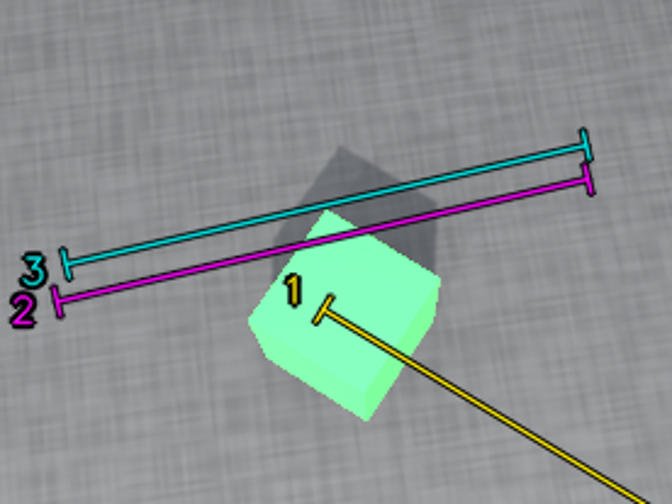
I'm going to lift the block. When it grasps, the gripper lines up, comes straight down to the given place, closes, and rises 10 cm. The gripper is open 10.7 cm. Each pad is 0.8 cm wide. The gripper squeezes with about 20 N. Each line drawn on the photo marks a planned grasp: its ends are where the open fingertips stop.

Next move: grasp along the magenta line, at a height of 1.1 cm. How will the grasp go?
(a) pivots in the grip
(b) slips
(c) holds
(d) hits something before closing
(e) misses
b
